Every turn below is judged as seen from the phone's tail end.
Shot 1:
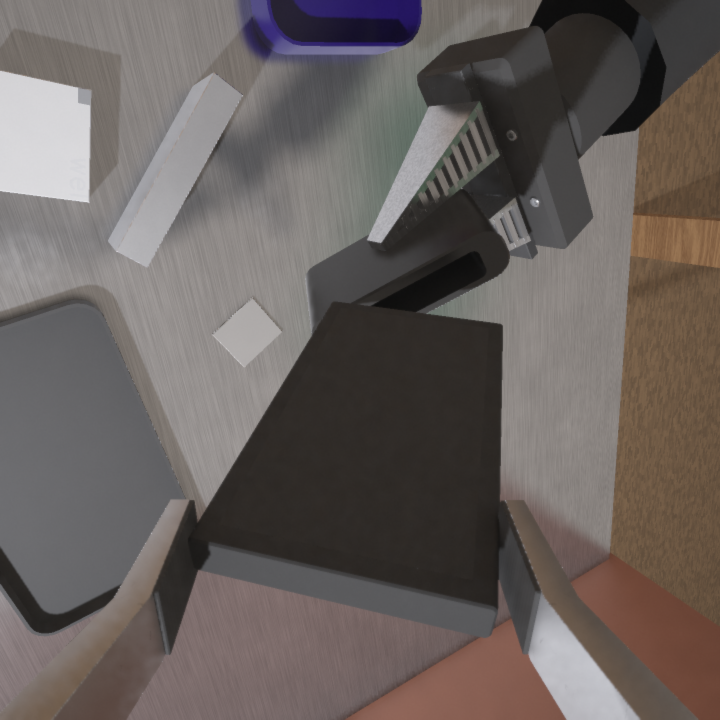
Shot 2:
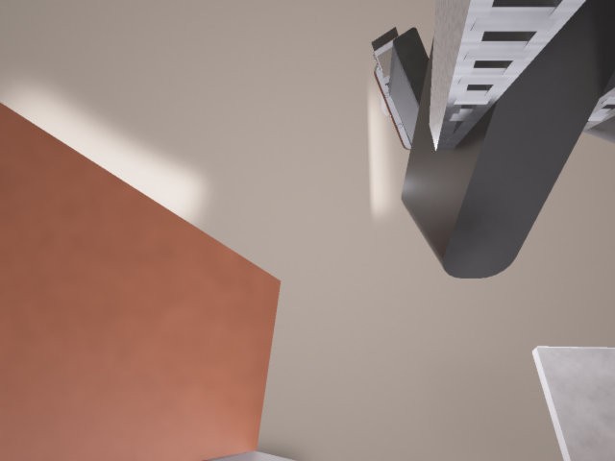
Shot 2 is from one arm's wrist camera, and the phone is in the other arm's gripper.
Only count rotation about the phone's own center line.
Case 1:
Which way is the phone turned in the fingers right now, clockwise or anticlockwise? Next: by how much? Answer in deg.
1° clockwise
